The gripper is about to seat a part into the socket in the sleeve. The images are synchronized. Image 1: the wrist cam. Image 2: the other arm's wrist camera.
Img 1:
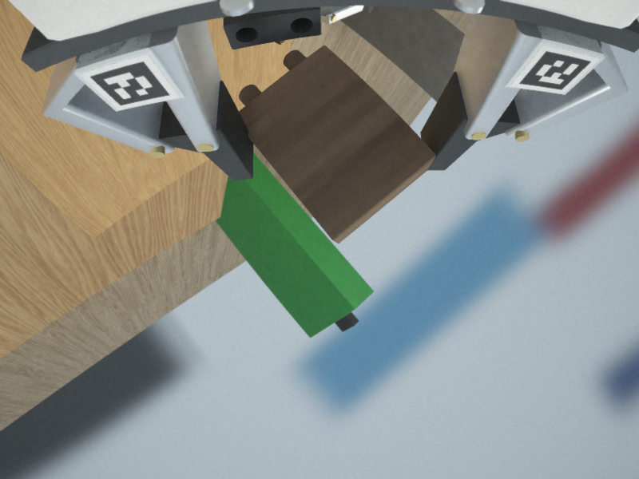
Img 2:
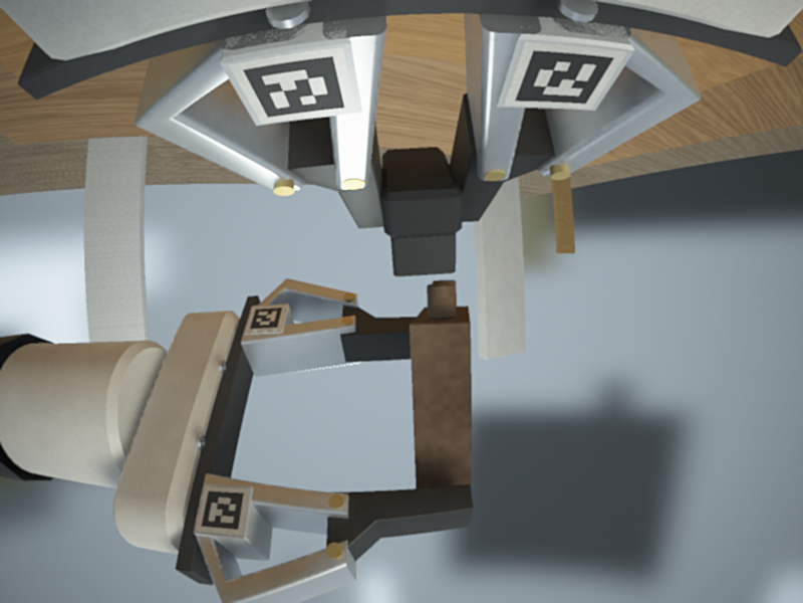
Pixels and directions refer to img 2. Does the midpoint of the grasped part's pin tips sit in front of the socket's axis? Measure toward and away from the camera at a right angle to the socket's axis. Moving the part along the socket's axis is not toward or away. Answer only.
no

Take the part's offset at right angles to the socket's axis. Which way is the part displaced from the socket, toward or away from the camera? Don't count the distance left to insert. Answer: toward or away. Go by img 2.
away

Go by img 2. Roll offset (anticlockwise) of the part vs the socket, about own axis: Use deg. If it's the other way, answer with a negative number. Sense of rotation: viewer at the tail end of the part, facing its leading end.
8.5

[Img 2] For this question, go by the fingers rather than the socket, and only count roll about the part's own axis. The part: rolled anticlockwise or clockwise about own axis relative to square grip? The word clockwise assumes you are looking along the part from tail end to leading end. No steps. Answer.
anticlockwise

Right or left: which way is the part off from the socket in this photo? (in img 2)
It's off to the right.

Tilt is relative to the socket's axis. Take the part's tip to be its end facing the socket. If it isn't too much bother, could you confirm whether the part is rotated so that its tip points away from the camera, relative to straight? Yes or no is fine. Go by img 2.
Yes

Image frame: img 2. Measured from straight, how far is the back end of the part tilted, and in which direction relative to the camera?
29.9°, toward the camera

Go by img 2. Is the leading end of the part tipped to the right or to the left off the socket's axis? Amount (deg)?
left, 0.9°
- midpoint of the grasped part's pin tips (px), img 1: (268, 74)
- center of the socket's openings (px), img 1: (274, 30)
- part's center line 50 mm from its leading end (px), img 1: (347, 157)
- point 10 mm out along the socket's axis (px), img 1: (276, 46)
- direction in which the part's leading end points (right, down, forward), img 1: [-0.62, -0.77, 0.15]
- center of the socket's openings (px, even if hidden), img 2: (419, 241)
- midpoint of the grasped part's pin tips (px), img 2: (442, 281)
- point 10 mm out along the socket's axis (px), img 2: (420, 269)
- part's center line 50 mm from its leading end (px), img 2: (446, 423)
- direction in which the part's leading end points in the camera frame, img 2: [-0.04, -1.00, -0.09]
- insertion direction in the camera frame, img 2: [-0.06, -0.82, -0.57]
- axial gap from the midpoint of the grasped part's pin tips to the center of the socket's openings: 18.2 mm
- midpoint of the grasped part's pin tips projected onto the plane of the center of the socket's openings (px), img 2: (441, 233)
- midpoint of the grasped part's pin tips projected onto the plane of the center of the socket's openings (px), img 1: (265, 42)

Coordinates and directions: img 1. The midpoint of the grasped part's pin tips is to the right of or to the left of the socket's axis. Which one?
left

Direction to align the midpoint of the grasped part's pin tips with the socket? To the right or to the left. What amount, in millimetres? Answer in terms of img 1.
right, 4.2 mm
